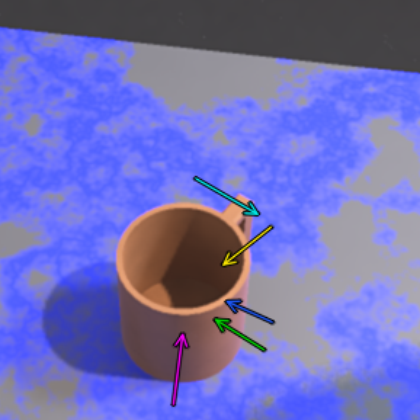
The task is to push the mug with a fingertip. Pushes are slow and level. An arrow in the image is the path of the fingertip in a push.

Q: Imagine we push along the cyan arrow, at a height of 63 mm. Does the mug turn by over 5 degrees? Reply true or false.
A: true
